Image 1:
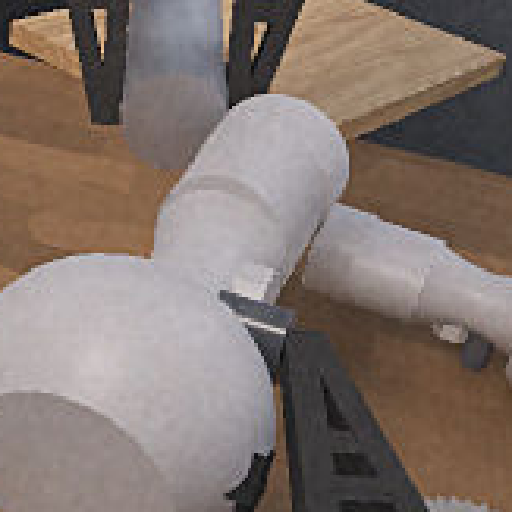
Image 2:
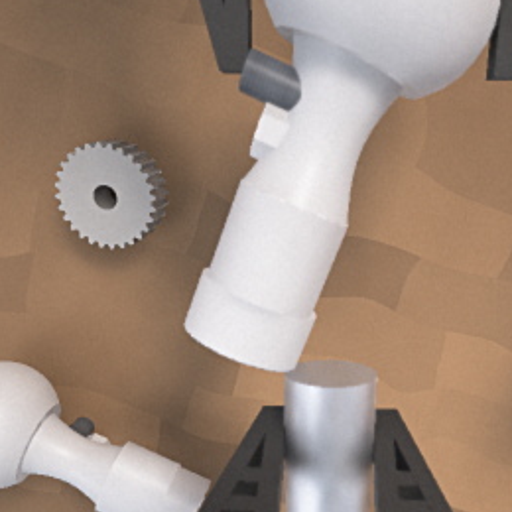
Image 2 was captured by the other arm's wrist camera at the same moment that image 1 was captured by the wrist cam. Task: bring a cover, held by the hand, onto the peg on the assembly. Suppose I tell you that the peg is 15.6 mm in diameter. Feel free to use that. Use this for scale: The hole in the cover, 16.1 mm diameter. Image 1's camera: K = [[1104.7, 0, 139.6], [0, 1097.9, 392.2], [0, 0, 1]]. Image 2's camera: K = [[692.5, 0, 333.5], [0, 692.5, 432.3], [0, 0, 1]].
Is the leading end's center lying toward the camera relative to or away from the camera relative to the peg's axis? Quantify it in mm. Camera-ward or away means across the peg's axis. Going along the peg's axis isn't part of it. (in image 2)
away, 3.3 mm
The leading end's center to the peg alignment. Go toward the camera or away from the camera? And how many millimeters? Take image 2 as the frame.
toward, 3.3 mm
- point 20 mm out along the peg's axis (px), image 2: (333, 252)
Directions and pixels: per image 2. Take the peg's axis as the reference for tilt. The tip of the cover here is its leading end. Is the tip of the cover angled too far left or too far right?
Too far left
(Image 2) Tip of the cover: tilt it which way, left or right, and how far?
22° to the right
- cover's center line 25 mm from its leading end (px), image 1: (220, 250)
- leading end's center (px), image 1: (281, 158)
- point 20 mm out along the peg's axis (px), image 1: (174, 196)
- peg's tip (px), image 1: (174, 123)
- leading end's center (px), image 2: (240, 345)
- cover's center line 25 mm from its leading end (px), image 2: (295, 203)
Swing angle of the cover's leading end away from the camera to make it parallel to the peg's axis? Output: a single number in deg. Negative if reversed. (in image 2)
1
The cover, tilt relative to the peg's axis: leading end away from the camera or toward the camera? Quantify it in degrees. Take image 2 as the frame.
toward, 1°
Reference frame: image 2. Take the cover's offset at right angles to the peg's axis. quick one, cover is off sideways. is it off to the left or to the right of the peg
to the left
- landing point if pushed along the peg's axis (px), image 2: (241, 367)
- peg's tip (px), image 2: (330, 373)
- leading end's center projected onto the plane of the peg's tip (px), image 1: (279, 145)
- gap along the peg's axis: 3.8 mm
